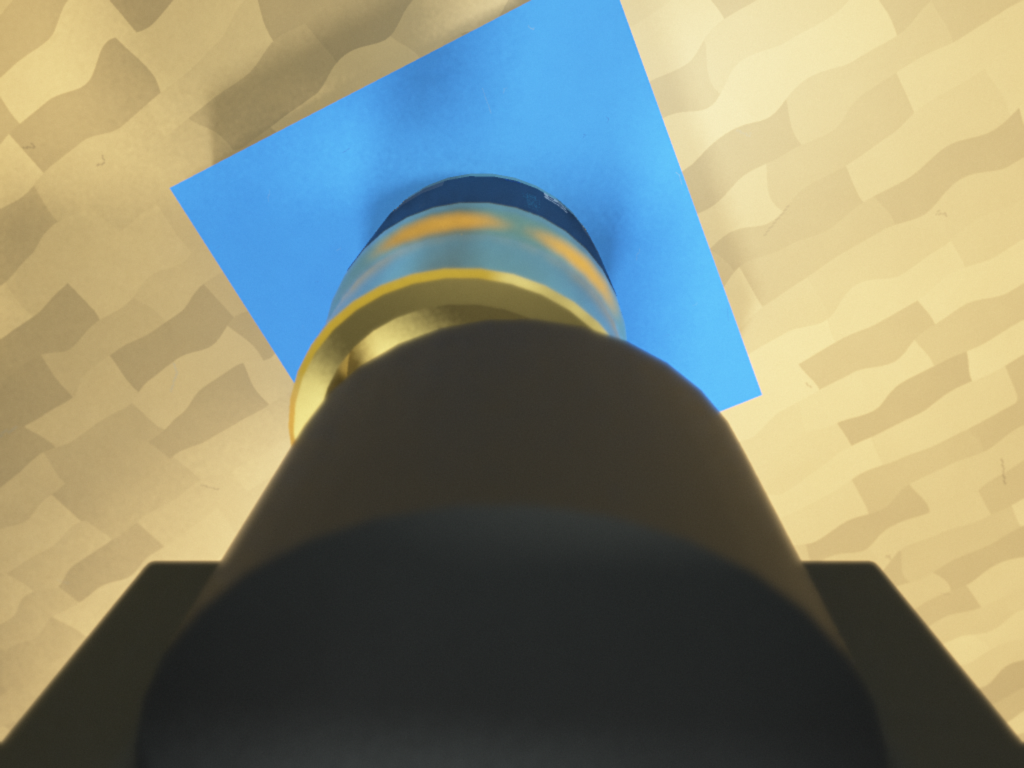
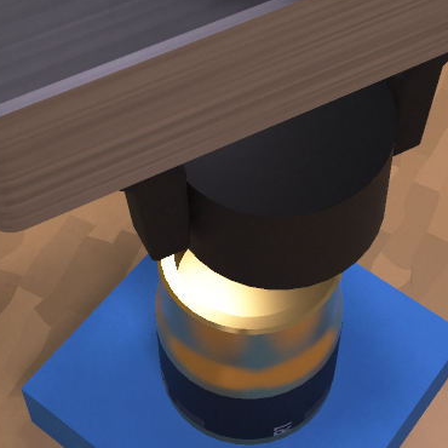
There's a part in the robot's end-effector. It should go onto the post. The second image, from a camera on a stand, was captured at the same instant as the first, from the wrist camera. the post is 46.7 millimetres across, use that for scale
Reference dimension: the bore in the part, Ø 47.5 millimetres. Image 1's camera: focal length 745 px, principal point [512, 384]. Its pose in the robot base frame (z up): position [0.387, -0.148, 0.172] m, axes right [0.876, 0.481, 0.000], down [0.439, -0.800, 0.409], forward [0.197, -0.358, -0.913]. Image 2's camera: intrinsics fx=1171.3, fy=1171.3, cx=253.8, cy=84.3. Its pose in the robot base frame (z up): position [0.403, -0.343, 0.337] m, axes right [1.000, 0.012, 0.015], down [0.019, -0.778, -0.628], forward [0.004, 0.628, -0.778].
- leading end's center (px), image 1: [517, 543]
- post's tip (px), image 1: [466, 444]
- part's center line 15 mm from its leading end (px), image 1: [513, 646]
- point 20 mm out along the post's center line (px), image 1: [456, 535]
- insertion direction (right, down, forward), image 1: [0.00, -0.41, 0.91]
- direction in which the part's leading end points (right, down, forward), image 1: [0.03, -0.41, 0.91]
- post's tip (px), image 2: [250, 247]
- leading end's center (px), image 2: [278, 194]
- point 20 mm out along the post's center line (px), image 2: [251, 202]
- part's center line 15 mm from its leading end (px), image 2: [278, 158]
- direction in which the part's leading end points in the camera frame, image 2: [0.01, 0.62, 0.79]
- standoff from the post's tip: 20.2 mm
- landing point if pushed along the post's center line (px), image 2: [275, 239]
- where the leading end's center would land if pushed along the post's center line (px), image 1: [516, 450]
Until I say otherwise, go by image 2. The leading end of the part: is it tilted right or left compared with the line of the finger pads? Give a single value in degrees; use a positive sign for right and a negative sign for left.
2
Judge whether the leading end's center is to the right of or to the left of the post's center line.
right
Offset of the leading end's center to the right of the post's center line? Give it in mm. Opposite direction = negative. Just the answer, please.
6.1
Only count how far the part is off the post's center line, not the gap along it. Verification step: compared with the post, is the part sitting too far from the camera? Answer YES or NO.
YES
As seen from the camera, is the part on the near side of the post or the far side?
far
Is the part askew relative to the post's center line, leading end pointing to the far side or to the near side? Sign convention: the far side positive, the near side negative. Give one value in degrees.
1
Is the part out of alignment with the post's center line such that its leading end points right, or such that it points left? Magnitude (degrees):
1 deg right
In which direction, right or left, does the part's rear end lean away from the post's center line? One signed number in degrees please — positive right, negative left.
-1
